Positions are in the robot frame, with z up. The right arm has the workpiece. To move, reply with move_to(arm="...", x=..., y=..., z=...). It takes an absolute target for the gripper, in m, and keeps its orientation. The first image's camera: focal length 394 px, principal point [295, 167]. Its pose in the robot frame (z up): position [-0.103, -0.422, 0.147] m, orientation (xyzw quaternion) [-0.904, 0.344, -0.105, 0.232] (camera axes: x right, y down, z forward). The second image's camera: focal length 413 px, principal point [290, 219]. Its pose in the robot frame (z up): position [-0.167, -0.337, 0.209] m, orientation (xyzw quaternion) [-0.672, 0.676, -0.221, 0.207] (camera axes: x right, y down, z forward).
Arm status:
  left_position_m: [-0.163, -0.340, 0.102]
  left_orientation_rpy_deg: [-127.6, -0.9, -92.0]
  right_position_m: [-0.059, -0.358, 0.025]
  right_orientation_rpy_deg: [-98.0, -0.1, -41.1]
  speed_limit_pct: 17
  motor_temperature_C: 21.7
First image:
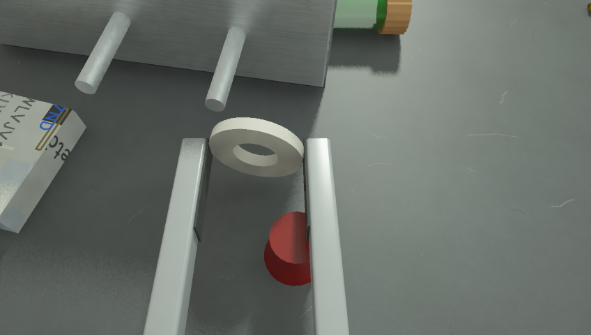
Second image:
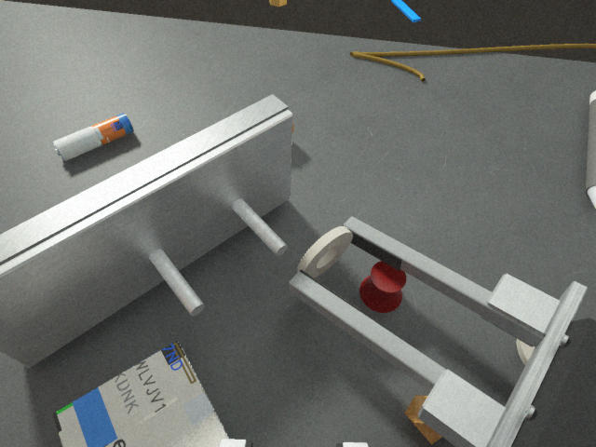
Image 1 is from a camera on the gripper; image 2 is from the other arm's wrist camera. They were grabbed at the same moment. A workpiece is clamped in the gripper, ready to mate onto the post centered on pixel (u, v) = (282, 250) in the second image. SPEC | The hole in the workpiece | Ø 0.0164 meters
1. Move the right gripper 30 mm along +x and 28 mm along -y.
move_to(arm="right", x=-0.029, y=-0.386, z=0.025)

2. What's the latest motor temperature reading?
21.7 C
